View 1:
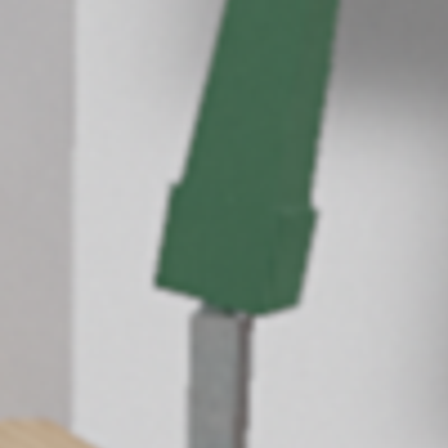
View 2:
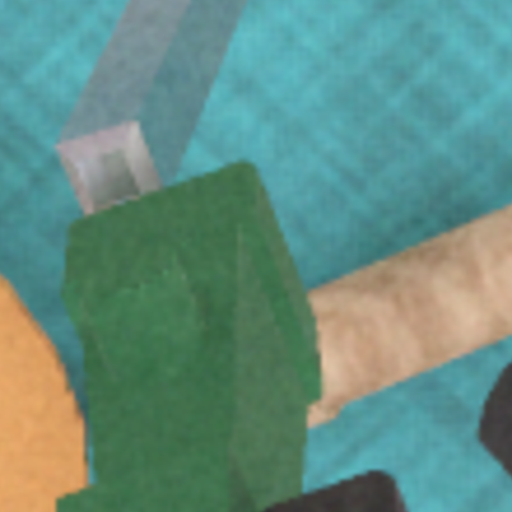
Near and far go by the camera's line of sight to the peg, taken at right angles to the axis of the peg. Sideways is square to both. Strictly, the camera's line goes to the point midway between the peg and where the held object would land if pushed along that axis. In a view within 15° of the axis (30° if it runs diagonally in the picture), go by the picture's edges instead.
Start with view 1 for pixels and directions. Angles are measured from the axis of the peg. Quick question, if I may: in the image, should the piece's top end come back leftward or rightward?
It should come back 9° leftward.

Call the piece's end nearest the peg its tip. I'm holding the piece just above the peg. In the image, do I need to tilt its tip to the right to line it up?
Yes

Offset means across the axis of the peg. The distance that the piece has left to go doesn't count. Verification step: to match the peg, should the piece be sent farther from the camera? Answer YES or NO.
YES

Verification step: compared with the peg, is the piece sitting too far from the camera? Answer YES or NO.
NO

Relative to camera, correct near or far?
Far

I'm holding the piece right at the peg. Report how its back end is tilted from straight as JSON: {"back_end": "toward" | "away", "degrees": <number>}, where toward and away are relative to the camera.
{"back_end": "toward", "degrees": 4}

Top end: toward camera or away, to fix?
away
